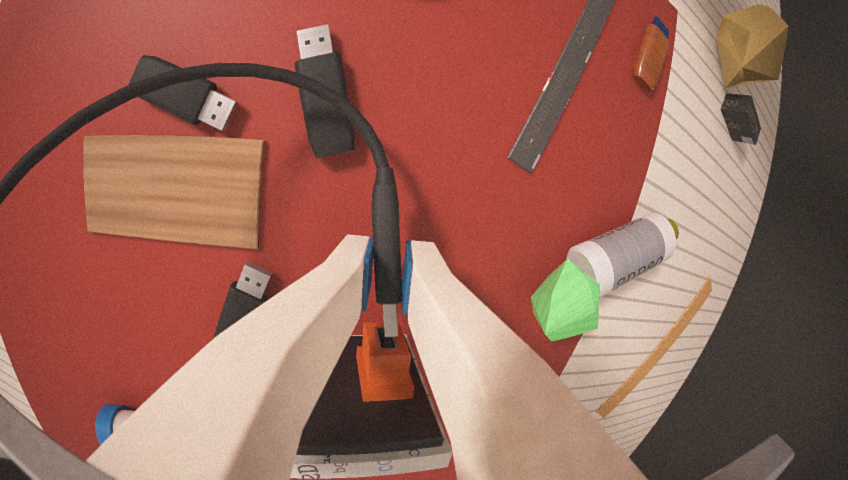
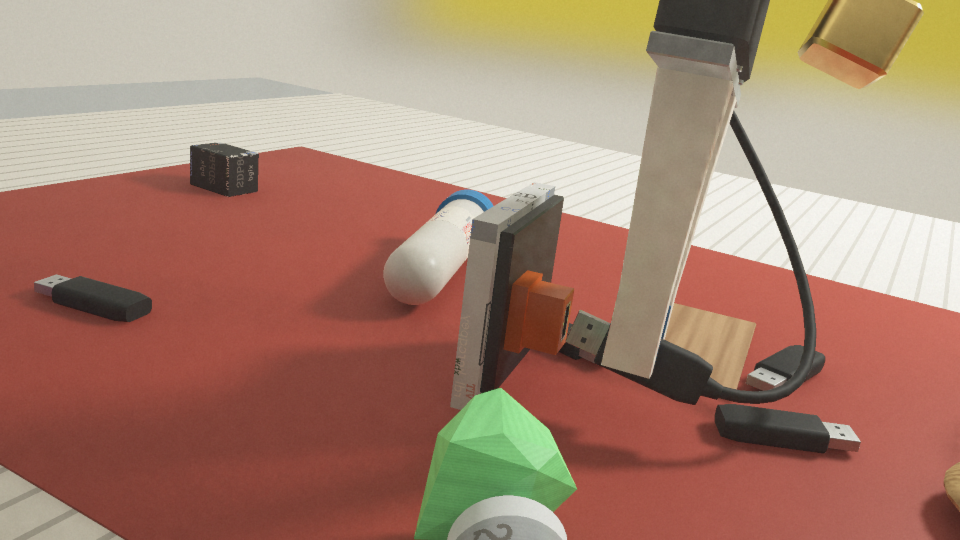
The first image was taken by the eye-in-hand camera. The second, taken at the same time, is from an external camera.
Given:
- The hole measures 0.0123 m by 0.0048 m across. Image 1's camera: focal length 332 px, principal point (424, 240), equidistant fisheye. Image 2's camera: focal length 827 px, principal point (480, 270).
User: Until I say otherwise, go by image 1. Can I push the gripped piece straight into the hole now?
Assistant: Not yet. Swing the gripped piece's back end 8.1° right and 12.6° toward the camera, pivoting on its tip. Roll it 10.7° counterclockwise, as seen from its back end. Shift the gripped piece 2 mm left. Then guide it straight in.
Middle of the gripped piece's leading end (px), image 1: (391, 330)
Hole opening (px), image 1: (385, 337)
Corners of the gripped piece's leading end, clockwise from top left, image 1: (385, 325), (398, 324), (398, 336), (384, 337)
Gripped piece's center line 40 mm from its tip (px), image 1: (386, 214)
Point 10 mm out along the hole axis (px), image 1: (387, 313)
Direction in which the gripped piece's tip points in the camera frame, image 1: [0.03, 1.00, 0.09]
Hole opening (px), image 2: (565, 321)
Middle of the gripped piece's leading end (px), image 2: (572, 325)
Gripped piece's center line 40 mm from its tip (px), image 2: (677, 373)
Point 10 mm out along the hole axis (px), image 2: (592, 328)
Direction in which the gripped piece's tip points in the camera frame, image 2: [-0.90, -0.41, 0.12]
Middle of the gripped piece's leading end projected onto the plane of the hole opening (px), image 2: (564, 323)
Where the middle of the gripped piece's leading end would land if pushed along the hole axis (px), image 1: (390, 337)
